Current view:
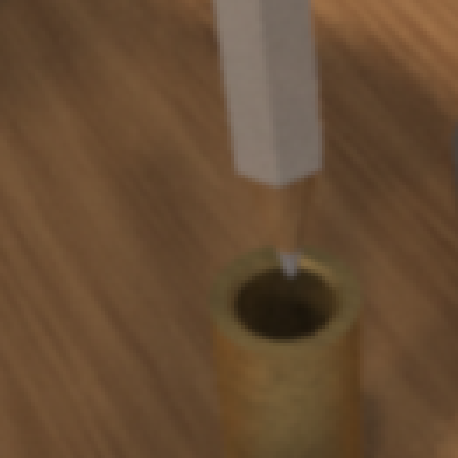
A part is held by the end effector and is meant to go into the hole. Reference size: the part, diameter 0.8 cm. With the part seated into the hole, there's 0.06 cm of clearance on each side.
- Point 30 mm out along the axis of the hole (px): [270, 31]
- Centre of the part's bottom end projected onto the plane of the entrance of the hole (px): [294, 318]
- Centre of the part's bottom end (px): [291, 272]
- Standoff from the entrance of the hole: 5.8 mm

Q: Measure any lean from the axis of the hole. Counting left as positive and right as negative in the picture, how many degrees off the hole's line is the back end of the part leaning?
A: 2°

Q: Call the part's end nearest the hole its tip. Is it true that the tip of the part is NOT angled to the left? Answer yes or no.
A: yes
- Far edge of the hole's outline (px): [283, 261]
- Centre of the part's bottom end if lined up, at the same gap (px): [282, 252]
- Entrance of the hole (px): [285, 297]
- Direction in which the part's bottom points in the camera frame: [0.08, 0.71, 0.70]

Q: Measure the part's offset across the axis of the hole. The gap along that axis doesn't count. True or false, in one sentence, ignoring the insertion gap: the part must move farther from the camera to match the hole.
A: True, it must move farther from the camera.

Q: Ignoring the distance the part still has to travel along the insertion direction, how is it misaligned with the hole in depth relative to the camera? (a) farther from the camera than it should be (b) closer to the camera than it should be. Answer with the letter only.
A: b
